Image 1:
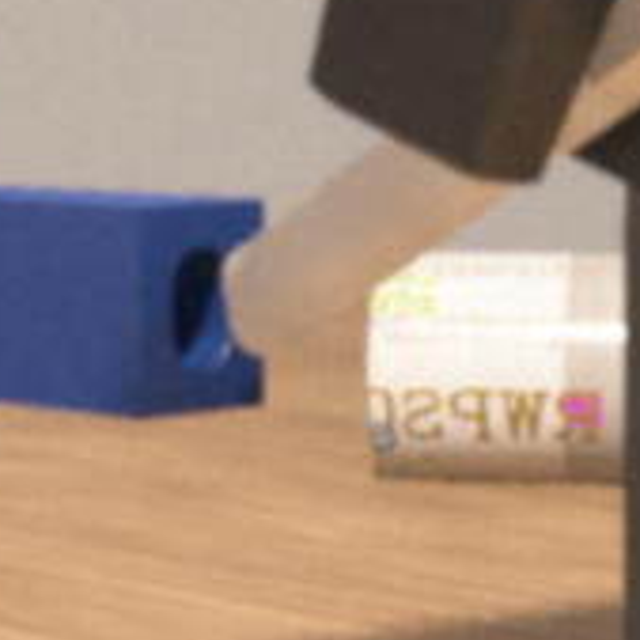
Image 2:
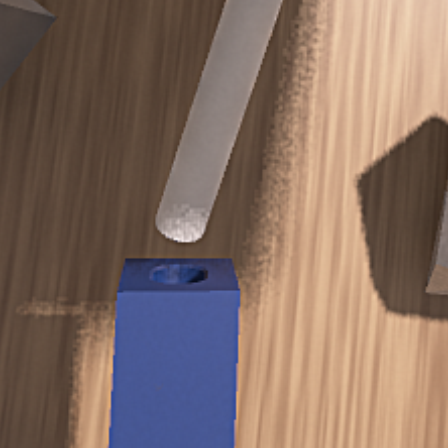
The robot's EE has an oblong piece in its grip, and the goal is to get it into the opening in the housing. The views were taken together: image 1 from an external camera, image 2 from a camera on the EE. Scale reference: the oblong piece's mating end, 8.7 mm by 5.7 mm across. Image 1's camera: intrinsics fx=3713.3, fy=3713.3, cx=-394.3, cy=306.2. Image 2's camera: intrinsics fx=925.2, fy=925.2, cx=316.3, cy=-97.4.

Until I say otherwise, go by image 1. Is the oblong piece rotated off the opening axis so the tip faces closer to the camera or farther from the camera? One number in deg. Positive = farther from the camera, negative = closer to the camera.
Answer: 18

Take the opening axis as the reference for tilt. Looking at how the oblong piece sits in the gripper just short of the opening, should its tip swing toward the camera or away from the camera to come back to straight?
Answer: Its tip should swing 18° toward the camera.

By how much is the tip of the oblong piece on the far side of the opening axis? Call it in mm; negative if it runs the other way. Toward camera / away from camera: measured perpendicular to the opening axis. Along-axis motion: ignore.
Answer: 0

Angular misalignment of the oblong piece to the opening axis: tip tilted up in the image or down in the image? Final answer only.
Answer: down

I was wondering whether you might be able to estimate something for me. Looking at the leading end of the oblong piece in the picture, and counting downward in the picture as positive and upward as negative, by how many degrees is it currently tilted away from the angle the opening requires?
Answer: +22°

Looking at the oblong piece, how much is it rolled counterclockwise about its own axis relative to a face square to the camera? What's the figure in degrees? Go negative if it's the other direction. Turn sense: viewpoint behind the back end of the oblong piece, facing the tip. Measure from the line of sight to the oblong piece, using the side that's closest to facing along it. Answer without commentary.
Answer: -35

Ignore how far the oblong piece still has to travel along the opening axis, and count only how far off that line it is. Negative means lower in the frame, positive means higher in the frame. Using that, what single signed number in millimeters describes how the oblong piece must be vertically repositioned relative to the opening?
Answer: -1 mm

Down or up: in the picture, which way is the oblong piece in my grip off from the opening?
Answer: up

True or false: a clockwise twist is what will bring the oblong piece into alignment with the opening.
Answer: False

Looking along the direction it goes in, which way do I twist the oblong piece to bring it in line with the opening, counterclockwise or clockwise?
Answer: Twist it 9° counterclockwise.
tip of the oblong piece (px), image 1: x=259, y=303
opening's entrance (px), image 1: x=203, y=308
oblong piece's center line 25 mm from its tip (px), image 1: x=428, y=177
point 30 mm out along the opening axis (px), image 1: x=510, y=334
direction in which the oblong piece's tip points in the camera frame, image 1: [-0.30, 0.34, 0.89]
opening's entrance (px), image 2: x=179, y=273
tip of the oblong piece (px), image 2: x=181, y=220
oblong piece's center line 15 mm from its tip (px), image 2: x=219, y=106
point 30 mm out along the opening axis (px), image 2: x=191, y=9
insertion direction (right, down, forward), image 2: [-0.02, 0.99, -0.16]
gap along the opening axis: 6 mm
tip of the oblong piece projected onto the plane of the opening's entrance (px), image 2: x=179, y=275
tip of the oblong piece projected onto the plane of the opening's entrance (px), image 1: x=202, y=298

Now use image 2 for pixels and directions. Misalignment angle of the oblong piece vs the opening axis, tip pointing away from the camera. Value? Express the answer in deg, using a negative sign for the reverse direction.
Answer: 25

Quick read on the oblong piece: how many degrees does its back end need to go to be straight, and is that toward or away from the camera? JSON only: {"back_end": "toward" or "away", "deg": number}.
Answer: {"back_end": "away", "deg": 25}
